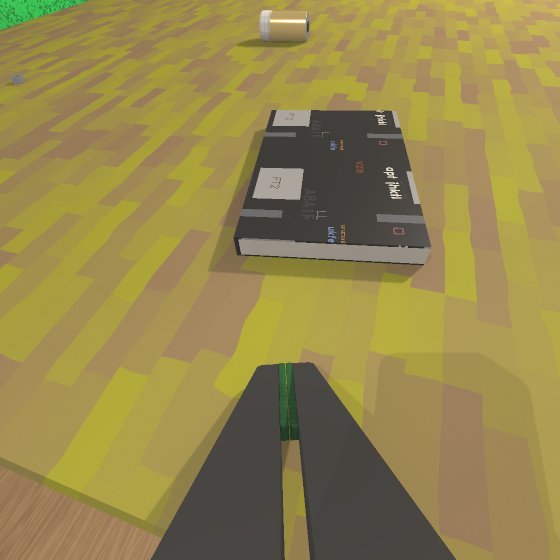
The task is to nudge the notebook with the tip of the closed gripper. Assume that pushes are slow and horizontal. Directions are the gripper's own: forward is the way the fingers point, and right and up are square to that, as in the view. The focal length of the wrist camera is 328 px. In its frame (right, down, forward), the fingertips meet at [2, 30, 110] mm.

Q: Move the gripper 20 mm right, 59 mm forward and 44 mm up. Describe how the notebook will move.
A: It slides along with almost no turn.
